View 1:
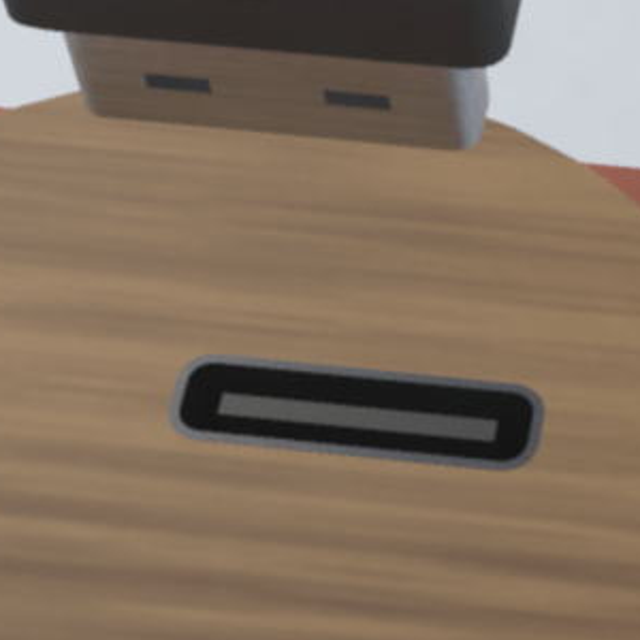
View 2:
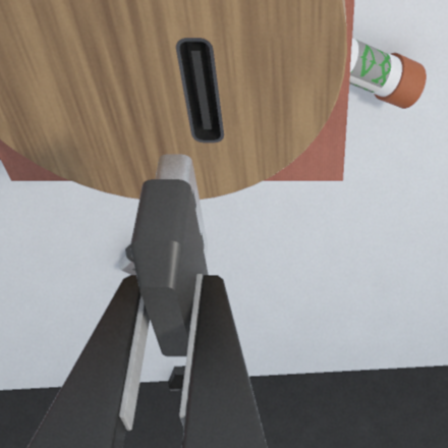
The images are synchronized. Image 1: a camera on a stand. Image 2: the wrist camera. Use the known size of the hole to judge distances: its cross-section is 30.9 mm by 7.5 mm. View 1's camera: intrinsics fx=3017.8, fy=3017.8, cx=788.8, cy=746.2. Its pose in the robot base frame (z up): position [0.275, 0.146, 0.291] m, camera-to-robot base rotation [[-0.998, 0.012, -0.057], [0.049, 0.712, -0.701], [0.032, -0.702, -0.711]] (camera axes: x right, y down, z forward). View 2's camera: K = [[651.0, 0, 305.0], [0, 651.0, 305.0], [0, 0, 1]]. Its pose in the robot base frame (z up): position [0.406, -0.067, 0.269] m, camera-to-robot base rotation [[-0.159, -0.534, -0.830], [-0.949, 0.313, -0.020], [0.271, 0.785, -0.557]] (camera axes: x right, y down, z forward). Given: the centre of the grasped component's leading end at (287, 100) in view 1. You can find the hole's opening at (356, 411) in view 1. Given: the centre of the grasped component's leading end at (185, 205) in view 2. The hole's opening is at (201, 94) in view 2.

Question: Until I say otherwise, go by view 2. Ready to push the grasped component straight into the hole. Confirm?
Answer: Yes. It's lined up and straight, so push it straight in.
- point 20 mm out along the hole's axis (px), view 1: (325, 269)
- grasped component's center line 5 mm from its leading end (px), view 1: (277, 54)
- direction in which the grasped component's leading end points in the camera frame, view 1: [0.00, 0.49, 0.87]
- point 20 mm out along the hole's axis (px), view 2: (194, 145)
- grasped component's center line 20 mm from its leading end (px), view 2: (175, 274)
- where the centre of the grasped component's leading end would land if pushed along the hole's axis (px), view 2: (201, 93)
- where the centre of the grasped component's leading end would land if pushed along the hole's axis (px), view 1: (354, 411)
